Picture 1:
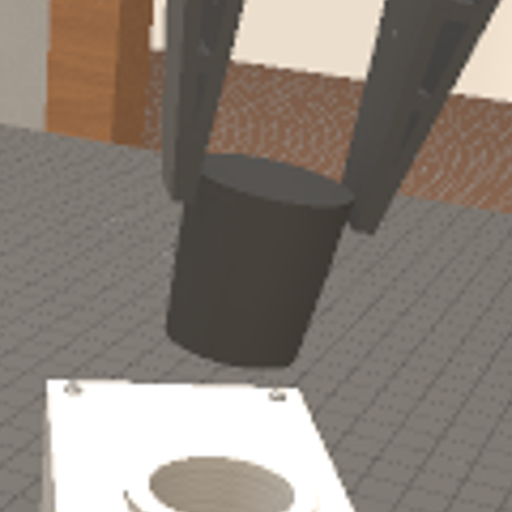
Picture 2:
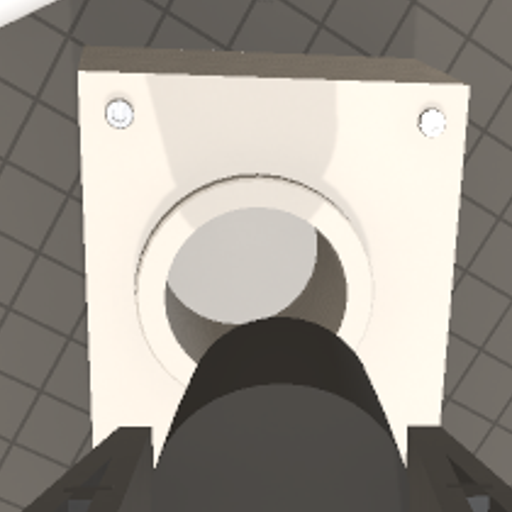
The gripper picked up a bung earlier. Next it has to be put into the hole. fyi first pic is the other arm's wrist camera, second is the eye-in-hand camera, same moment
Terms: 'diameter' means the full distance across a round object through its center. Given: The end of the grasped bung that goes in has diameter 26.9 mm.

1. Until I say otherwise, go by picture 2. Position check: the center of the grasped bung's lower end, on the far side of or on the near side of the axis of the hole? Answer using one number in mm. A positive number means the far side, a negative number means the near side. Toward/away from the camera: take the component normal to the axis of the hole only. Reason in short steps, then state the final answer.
Picture 2: leading end at (280, 405), hole at (257, 298)
Picture 1: leading end at (230, 341), hole at (221, 488)
Let g be the gap along the axis, d the offset away from picture 2's camera, and s the offset to the right in picture 2
s ≈ -1.9 mm
In picture 2 it looks 14.3 mm out along the axis: 0.31 g + 0.95 d + 0.02 s = 14.3
In picture 1 it looks 26.5 mm out along the axis: 0.9 g + 0.38 d - 0.23 s = 26.5
Solving: g = 26.2 mm, d = 6.5 mm
Answer: 6.5
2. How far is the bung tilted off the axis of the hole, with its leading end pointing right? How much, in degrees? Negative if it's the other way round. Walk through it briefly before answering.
Leading end at (280, 405)
20 mm back along its center line: (281, 468)
If it were straight, that would be at (302, 469)
The difference has a component of 19.9 px left
At about 8.55 px/mm, that's 19.9 / 8.55 = 2.3 mm
Its tail end leans asin(2.3 / 20) = 7° that way, so its leading end points right
Answer: 7
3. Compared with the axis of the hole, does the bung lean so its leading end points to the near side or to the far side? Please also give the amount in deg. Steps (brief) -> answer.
Leading end at (280, 405)
20 mm back along its center line: (281, 468)
If it were straight, that would be at (302, 469)
The difference has a component of 7.1 px to the near side
At about 7.63 px/mm, that's 7.1 / 7.63 = 0.9 mm
Its tail end leans asin(0.9 / 20) = 3° that way, so its leading end points to the far side
Answer: Far side, 3°
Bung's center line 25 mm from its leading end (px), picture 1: (265, 205)
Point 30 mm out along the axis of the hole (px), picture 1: (240, 335)
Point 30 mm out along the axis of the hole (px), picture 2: (283, 367)
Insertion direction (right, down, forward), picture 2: [-0.19, -0.40, 0.89]
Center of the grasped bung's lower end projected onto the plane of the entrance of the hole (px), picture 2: (258, 340)
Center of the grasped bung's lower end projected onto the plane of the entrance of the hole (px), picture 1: (215, 472)
